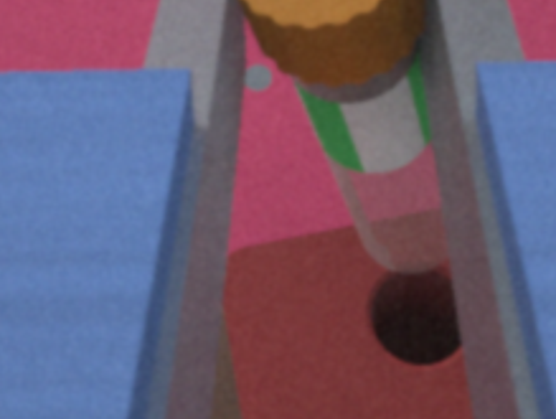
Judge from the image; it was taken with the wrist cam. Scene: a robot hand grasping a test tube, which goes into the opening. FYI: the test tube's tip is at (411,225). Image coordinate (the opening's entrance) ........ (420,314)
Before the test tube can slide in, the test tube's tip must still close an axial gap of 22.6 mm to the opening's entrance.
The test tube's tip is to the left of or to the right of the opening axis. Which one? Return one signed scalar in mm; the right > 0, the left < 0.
-3.2
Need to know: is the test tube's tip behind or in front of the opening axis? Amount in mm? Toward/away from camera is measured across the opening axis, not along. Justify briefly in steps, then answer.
Tip at (411,225), opening at (420,314)
Gap along the axis ≈ 22.6 mm
Pushed straight in, it lands at (405,273)
Its miss has a component of 37.5 px away from the viewer
Scale that way ≈ 6.27 px/mm
Offset = 37.5 / 6.27 = 6.0 mm
So: 6.0 mm behind
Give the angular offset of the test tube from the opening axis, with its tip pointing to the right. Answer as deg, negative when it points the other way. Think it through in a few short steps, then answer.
Tip at (411,225)
50 mm back along its center line: (361,74)
If it were straight, that would be at (429,72)
The difference has a component of 66.4 px to the left
At about 8.97 px/mm, that's 66.4 / 8.97 = 7.4 mm
Its tail end leans asin(7.4 / 50) = 9° that way, so its tip points to the right
So: 9
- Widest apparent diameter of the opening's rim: 101 px
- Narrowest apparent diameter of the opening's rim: 96 px
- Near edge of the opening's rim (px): (413,363)
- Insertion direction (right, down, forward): [0.05, 0.52, 0.85]
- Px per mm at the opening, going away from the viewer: 6.4
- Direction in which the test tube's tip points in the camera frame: [0.19, 0.52, 0.83]
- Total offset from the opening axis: 6.8 mm
